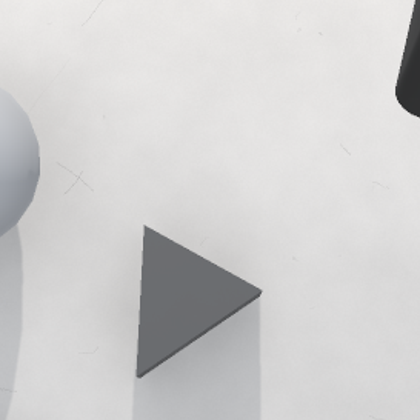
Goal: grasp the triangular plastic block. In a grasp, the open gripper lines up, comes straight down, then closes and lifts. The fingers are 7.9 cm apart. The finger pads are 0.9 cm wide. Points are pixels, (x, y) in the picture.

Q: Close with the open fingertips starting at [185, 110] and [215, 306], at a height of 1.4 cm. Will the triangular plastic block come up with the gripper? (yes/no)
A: no
